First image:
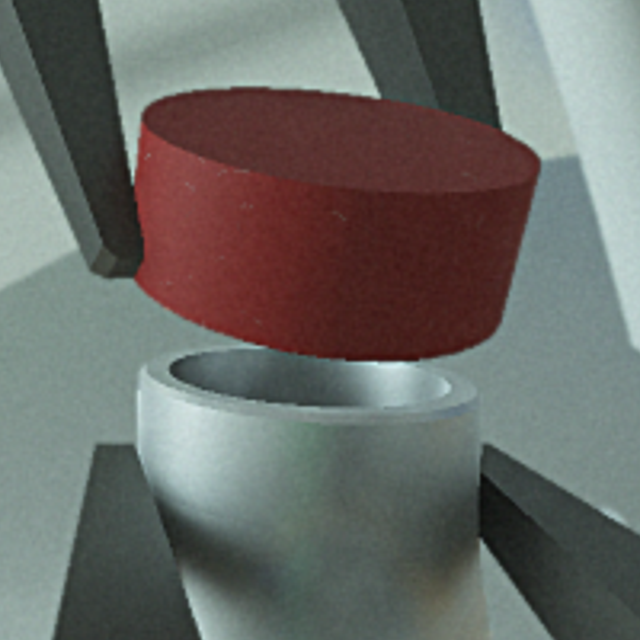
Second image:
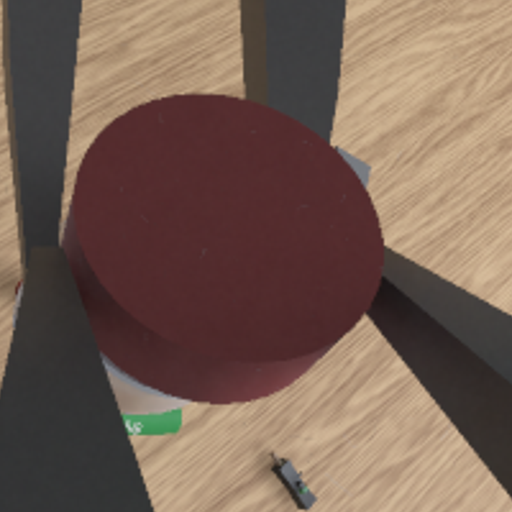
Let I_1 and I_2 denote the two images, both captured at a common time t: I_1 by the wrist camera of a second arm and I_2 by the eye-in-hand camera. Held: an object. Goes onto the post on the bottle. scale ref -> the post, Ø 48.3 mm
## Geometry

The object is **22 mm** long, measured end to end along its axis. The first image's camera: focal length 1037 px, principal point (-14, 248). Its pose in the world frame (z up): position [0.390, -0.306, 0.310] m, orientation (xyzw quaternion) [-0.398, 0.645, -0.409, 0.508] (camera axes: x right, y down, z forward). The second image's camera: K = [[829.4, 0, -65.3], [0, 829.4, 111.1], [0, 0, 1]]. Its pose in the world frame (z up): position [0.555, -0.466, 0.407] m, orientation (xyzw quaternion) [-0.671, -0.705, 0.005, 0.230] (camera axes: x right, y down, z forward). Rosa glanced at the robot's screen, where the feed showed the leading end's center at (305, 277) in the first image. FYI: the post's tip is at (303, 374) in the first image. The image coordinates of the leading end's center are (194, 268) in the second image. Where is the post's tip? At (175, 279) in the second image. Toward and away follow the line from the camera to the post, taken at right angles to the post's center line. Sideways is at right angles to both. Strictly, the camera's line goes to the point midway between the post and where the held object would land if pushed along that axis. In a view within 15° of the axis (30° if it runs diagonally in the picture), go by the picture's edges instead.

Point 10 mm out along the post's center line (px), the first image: (306, 307)
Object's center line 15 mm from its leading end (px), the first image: (323, 180)
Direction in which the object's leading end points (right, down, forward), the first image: [-0.05, 0.93, 0.37]
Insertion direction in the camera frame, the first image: [-0.01, 1.00, 0.10]
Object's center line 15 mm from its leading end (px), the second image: (214, 232)
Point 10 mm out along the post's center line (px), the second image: (187, 272)
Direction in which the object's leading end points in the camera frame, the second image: [0.02, 0.58, 0.81]
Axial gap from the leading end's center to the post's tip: 14.4 mm
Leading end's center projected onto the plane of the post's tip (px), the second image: (176, 278)
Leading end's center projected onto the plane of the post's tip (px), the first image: (302, 374)
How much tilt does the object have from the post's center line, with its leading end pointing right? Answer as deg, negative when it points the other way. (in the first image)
-7
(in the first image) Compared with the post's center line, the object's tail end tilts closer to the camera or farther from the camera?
Closer
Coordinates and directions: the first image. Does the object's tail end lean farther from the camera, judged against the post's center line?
No
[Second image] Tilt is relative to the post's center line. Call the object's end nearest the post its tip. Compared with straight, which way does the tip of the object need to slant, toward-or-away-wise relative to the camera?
Away from the camera
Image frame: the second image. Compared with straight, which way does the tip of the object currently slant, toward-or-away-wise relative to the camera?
Toward the camera
